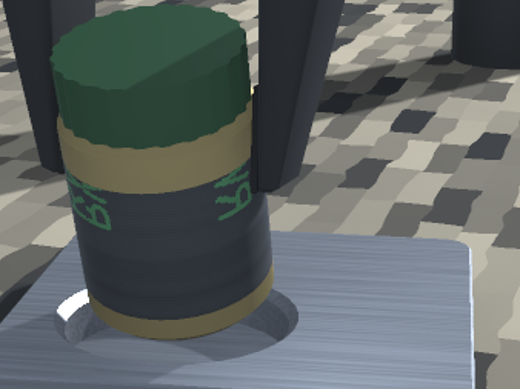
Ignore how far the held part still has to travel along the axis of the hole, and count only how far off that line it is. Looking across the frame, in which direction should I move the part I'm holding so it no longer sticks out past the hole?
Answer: To the left.

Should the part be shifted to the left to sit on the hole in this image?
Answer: Yes

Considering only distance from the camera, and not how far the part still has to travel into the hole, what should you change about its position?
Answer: Move it closer to the camera

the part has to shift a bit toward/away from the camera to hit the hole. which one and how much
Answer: toward, 2 mm

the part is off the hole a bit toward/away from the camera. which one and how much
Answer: away, 2 mm

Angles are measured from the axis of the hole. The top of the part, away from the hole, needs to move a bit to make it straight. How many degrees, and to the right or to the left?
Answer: 6° to the right

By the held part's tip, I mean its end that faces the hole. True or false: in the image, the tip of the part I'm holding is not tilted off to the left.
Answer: True

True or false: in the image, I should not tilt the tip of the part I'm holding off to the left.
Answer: False

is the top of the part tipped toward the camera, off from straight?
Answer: yes
